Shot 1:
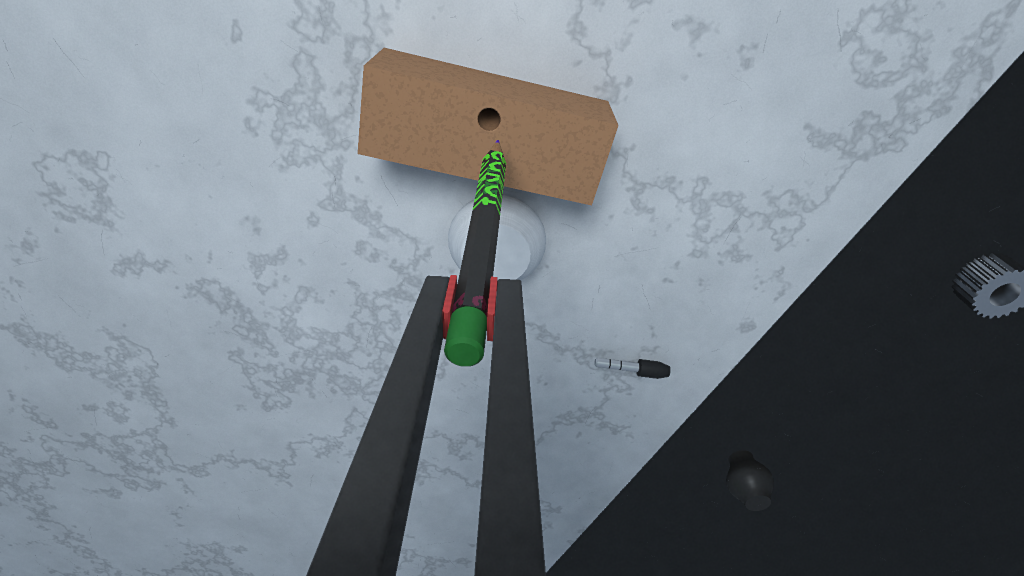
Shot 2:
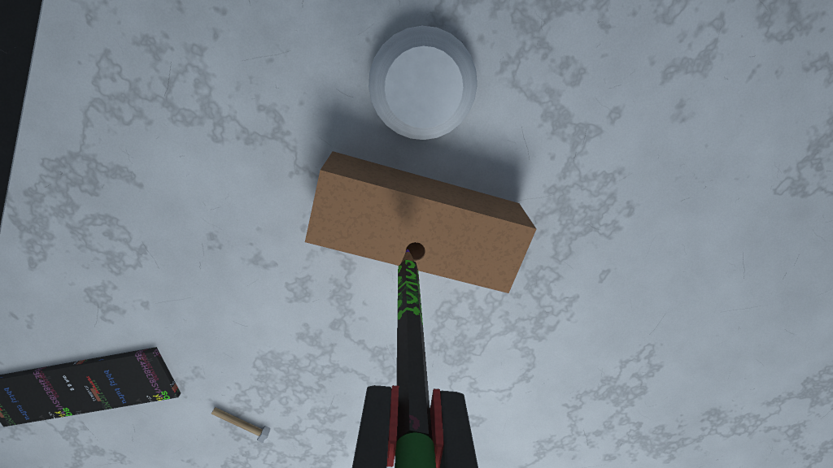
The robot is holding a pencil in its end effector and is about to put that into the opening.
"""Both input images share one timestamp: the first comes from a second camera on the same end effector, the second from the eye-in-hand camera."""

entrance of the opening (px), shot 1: (489, 119)
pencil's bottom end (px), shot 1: (497, 140)
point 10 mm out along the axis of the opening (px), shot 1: (487, 126)
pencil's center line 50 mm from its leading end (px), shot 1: (489, 191)
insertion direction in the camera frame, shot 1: [0.03, -0.56, 0.83]
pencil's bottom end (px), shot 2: (407, 250)
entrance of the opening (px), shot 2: (415, 251)
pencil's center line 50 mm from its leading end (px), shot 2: (409, 299)
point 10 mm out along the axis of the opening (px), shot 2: (415, 259)
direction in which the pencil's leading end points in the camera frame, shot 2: [-0.03, -0.36, 0.93]
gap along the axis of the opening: 11 mm
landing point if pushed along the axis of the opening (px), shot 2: (407, 240)
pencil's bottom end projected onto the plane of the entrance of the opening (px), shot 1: (499, 132)
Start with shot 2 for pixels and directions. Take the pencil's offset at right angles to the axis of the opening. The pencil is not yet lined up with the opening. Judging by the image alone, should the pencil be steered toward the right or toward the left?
Toward the right
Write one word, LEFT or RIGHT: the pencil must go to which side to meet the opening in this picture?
RIGHT
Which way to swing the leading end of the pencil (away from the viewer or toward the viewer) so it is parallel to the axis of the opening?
toward
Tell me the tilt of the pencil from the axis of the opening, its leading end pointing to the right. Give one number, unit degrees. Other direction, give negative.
-1
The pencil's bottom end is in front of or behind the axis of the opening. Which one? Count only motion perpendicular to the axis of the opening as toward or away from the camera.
in front
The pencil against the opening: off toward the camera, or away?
toward the camera
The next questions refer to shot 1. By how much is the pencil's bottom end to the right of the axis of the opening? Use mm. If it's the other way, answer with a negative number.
5
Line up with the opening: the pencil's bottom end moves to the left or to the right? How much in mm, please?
left, 5 mm
